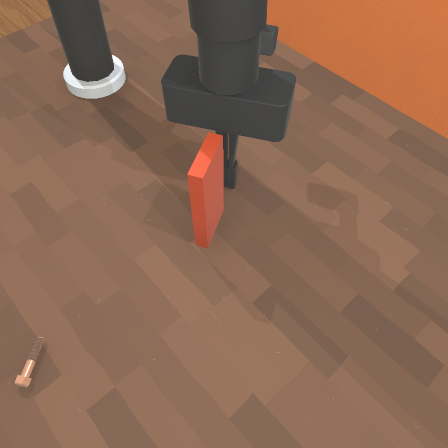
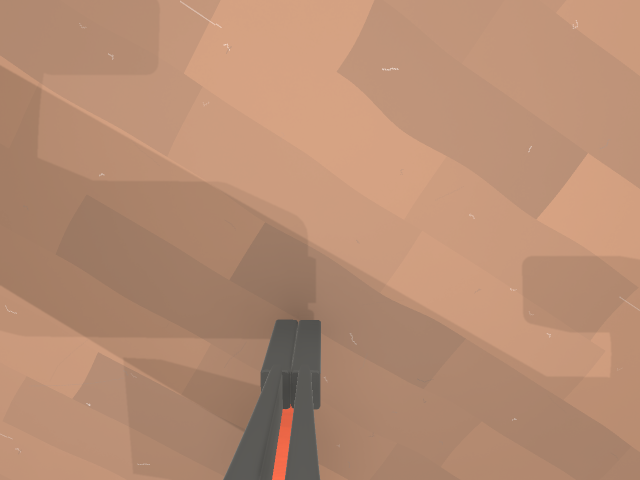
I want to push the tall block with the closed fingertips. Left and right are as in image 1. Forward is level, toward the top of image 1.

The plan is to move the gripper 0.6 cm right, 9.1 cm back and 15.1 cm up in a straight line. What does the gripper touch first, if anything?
The tall block
